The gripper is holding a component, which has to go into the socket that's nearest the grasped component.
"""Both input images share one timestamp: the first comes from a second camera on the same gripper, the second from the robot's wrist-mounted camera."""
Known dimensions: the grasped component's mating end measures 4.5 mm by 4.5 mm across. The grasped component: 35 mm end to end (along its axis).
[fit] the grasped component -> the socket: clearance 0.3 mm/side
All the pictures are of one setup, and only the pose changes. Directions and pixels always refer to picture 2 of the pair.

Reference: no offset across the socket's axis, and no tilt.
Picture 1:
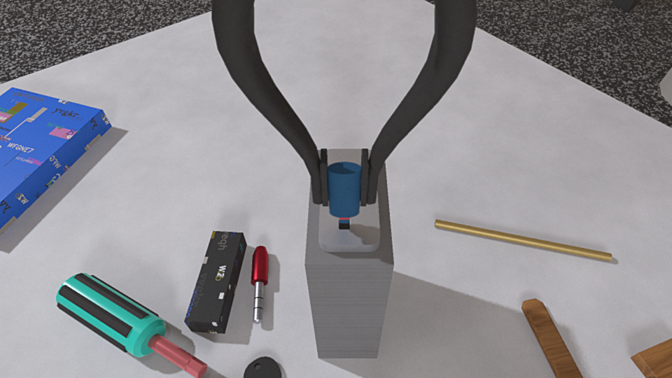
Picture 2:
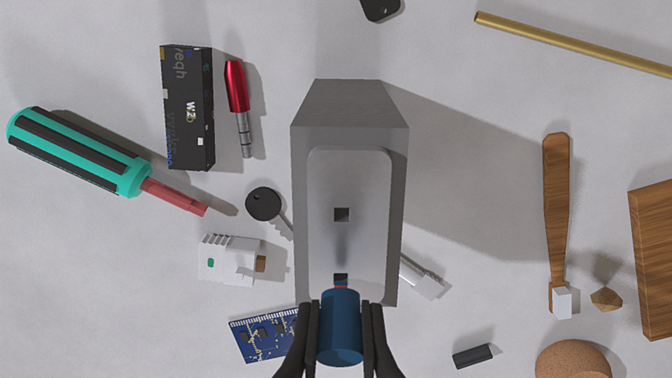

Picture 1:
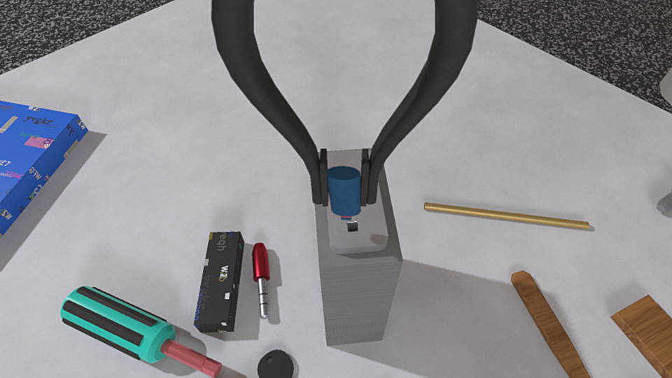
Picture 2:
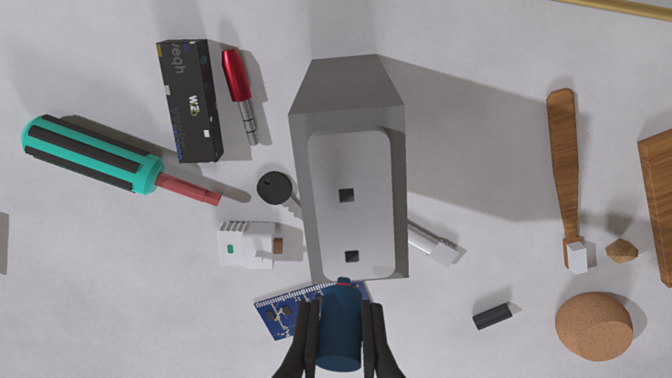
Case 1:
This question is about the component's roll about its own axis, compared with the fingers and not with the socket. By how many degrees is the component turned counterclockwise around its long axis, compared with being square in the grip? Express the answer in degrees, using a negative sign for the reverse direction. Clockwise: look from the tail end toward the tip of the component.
-5
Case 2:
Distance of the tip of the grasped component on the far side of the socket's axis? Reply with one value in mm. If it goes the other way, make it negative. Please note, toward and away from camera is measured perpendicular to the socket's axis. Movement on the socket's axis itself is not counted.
2
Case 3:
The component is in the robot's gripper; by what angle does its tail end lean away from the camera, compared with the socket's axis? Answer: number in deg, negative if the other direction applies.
3
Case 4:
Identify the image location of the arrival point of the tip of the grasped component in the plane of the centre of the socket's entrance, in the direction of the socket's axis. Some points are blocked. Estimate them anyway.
(343, 260)

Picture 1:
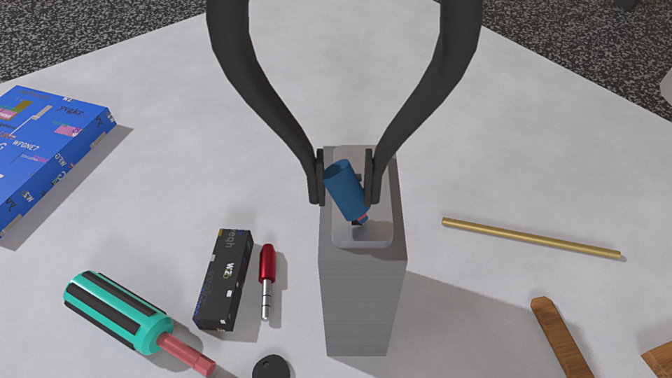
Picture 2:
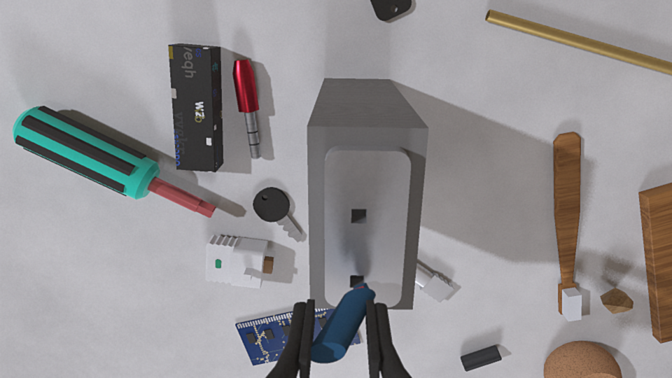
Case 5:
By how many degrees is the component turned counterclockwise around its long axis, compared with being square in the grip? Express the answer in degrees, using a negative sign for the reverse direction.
30
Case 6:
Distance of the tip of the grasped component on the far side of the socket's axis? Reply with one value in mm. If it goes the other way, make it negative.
1
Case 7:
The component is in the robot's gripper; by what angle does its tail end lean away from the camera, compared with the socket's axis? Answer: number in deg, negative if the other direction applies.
-3
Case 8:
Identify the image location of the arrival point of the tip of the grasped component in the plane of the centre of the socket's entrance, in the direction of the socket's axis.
(364, 284)

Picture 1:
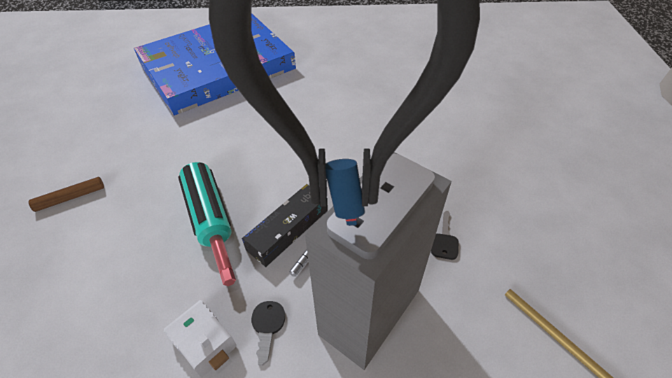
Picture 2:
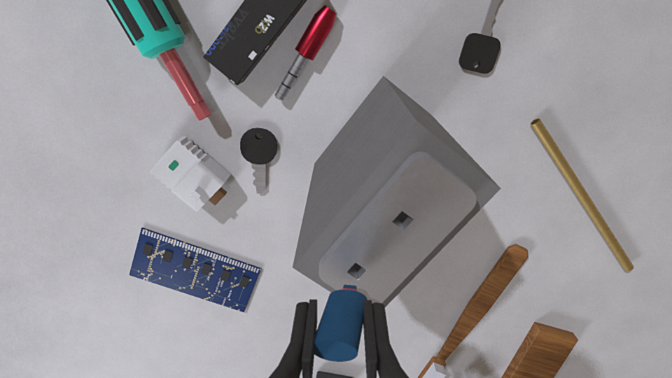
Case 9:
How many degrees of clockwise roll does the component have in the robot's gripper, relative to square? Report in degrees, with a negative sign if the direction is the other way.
0
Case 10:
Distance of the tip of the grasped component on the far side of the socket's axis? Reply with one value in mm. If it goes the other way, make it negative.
4
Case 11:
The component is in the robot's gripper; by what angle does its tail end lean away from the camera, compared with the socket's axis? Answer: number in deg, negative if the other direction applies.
-7
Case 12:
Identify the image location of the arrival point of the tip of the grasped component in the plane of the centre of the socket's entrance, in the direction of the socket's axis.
(350, 281)

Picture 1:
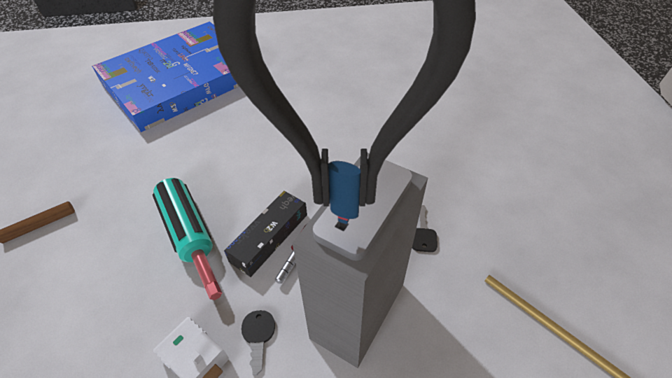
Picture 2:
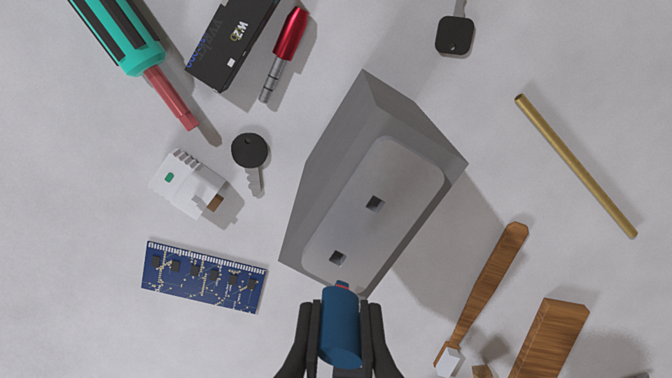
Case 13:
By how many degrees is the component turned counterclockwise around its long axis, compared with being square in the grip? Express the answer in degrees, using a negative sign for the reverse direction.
-21
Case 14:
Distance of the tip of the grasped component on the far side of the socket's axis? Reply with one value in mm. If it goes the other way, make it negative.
4
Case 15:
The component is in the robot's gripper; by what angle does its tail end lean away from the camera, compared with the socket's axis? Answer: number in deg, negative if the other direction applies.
0
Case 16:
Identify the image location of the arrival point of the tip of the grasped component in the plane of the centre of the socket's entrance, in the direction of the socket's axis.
(341, 268)
